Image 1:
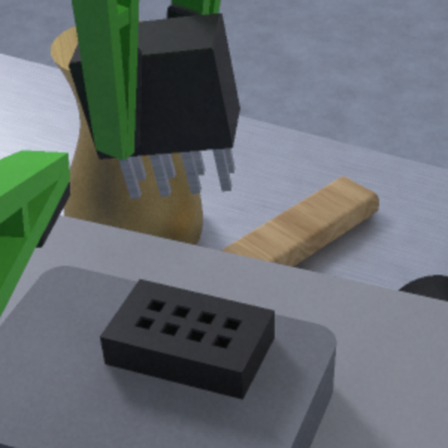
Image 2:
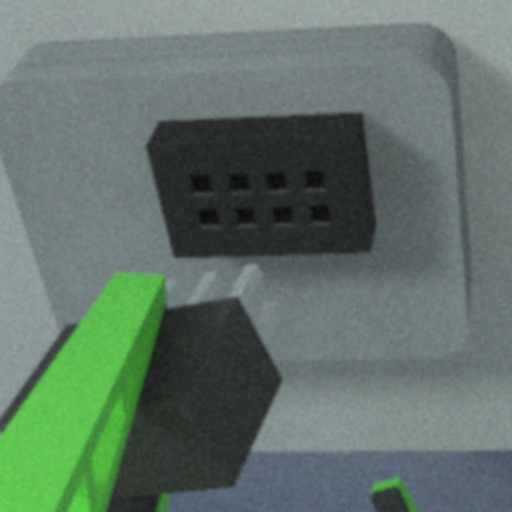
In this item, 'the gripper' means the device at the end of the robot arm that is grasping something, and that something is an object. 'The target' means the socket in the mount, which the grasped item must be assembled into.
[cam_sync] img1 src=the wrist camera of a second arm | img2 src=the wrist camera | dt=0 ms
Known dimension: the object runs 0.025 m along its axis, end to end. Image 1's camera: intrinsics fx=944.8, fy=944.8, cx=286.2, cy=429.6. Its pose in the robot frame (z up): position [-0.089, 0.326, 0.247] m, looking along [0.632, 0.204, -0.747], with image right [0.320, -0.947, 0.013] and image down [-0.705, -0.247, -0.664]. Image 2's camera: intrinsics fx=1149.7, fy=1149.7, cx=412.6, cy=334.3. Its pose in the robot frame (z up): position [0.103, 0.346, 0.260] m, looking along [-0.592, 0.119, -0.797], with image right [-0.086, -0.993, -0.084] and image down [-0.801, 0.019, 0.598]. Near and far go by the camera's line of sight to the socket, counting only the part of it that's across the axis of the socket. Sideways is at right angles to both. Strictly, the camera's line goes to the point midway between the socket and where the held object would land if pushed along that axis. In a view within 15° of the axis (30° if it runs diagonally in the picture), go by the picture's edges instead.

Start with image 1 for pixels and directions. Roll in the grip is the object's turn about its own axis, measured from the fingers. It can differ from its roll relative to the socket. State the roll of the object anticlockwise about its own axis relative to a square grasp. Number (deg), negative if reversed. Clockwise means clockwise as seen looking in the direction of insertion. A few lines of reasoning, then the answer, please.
Across its leading end, its midline runs from (134, 187) to (233, 179)
Square in the fingers, that would run from (140, 176) to (227, 190)
So it's rolled about 22° anticlockwise
Final answer: 22
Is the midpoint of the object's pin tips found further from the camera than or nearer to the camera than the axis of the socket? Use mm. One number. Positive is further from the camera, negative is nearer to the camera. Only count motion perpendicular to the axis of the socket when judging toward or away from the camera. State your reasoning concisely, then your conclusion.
Image 1: leading end at (183, 183), socket at (188, 323)
Image 2: leading end at (204, 298), socket at (260, 200)
Let g be the gap along the axis, d the offset away from image 1's camera, and s the offset to the right in image 1
s ≈ 1.1 mm
In image 1 it looks 22.9 mm out along the axis: 0.75 g + 0.67 d = 22.9
In image 2 it looks 12.4 mm out along the axis: 0.54 g - 0.51 d - 0.67 s = 12.4
Solving: g = 27.5 mm, d = 3.4 mm
Final answer: 3.4
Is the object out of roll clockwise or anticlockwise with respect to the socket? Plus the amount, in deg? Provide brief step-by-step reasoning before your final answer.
Across its leading end, its midline runs from (134, 187) to (233, 179)
Matched to the socket, that would run from (138, 179) to (230, 186)
So it's rolled about 15° anticlockwise
Final answer: anticlockwise, 15°
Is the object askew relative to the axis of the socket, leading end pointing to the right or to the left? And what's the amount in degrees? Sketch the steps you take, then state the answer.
Leading end at (183, 183)
20 mm back along its center line: (154, 68)
If it were straight, that would be at (174, 67)
The difference has a component of 20.1 px to the left
At about 6.75 px/mm, that's 20.1 / 6.75 = 3.0 mm
Its rear end leans asin(3.0 / 20) = 9° that way, so its leading end points to the right
Final answer: right, 9°
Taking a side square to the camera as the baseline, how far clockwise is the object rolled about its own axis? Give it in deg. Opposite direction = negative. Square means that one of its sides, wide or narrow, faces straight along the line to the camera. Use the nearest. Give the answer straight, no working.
16
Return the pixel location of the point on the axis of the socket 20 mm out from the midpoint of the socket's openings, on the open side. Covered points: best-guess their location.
(180, 234)
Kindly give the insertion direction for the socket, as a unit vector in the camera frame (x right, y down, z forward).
[-0.01, 0.66, 0.75]
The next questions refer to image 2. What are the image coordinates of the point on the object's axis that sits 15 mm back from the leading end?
(152, 388)
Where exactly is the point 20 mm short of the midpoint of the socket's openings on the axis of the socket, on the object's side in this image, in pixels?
(228, 285)
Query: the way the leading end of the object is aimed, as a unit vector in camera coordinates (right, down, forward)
[0.22, -0.63, 0.74]
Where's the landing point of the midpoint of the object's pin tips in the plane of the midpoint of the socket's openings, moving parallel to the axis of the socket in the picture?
(253, 177)
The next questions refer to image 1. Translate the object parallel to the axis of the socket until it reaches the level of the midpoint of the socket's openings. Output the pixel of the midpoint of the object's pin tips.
(193, 310)
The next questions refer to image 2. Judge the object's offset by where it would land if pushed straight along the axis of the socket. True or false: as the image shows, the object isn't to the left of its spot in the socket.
False
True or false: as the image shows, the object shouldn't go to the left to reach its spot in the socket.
True
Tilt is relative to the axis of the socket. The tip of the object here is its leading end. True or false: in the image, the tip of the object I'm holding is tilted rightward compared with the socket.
True
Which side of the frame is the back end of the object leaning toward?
Left
